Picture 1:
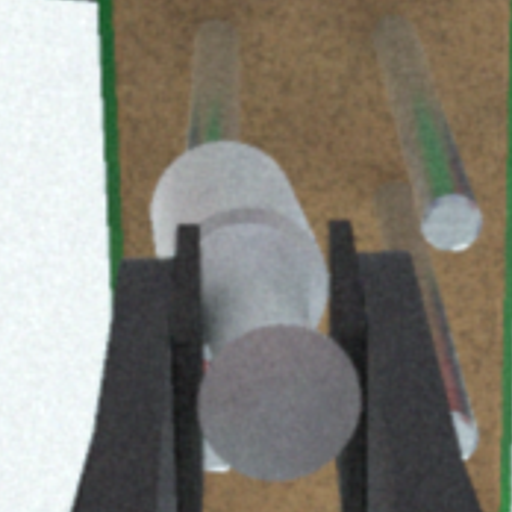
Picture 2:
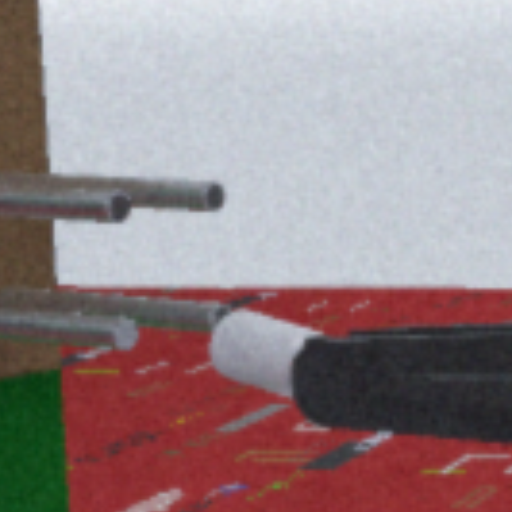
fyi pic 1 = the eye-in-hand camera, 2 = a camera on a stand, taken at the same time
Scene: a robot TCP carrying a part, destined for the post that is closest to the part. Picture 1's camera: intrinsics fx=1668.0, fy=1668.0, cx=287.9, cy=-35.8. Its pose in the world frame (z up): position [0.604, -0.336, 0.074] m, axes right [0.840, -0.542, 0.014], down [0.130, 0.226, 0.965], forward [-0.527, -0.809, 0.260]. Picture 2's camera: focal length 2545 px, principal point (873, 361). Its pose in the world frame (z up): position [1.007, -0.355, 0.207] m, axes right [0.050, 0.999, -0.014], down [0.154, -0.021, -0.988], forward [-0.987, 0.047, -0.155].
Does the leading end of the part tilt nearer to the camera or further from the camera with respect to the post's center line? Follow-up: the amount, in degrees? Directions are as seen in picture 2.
4° further
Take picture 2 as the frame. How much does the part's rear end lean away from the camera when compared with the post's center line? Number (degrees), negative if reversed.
-4
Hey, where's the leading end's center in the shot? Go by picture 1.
(222, 210)
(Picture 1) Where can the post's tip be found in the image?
(210, 231)
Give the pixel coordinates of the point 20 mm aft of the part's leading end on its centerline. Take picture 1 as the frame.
(242, 276)
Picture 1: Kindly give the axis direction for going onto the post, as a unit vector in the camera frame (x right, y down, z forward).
[-0.03, -0.26, 0.97]
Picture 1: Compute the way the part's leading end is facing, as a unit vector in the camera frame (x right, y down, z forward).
[-0.12, -0.13, 0.98]
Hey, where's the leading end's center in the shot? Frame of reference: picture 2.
(237, 343)
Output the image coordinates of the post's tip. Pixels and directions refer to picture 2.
(222, 318)
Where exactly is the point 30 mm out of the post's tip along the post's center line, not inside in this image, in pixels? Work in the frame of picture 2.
(337, 328)
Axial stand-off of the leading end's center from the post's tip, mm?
5.0 mm
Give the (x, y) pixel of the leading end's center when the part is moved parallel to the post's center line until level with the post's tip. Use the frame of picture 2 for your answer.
(218, 342)
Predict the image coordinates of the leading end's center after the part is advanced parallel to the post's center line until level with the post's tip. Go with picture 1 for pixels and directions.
(223, 189)
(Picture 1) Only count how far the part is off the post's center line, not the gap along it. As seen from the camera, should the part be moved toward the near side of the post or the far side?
far
